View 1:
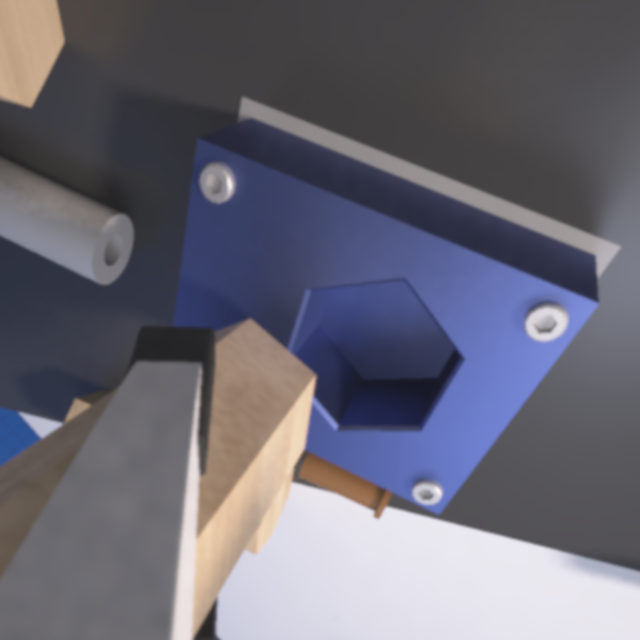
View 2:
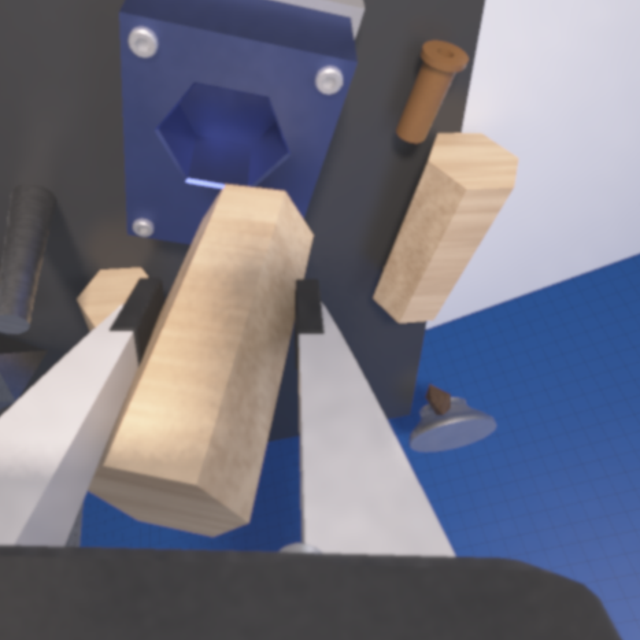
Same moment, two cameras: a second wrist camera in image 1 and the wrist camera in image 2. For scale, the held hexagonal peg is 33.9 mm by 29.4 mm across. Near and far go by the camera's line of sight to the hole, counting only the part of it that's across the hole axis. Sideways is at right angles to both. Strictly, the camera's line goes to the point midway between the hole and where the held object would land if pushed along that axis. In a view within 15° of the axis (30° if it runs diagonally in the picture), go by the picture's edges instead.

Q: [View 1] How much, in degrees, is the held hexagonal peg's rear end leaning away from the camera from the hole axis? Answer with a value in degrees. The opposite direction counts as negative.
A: -11
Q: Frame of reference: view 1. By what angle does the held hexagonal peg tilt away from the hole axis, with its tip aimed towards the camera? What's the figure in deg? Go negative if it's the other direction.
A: -11
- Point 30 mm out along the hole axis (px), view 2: (213, 219)
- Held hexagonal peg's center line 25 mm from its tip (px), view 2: (236, 289)
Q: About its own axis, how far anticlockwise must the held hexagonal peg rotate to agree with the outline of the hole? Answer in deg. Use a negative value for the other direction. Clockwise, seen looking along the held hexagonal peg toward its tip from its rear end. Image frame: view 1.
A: -12
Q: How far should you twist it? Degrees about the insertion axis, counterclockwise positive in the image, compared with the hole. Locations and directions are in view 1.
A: -12
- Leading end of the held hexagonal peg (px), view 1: (243, 397)
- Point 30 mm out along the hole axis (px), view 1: (317, 448)
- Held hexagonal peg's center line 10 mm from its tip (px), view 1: (225, 416)
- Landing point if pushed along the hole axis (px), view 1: (263, 373)
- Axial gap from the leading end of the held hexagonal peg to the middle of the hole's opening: 11 mm
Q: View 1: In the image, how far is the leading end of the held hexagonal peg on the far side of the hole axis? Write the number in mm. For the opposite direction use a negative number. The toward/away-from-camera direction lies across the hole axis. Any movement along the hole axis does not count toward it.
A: 17
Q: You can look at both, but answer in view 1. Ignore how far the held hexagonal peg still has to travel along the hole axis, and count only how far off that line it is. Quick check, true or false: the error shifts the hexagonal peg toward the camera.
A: False
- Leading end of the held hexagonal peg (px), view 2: (256, 227)
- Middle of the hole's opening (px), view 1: (366, 363)
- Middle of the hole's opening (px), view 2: (224, 142)
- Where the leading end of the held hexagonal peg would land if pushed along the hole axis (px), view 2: (258, 203)
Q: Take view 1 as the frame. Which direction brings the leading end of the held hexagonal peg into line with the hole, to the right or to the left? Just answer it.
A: Right
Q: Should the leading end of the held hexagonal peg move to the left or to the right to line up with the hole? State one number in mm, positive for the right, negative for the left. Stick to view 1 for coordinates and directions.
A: 17
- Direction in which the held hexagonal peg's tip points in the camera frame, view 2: [0.20, -0.73, 0.65]
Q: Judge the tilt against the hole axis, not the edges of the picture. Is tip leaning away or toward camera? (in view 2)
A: away
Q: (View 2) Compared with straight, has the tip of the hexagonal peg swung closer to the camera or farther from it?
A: farther
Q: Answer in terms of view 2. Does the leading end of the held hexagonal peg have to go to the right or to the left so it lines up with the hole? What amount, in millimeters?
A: 12 mm left
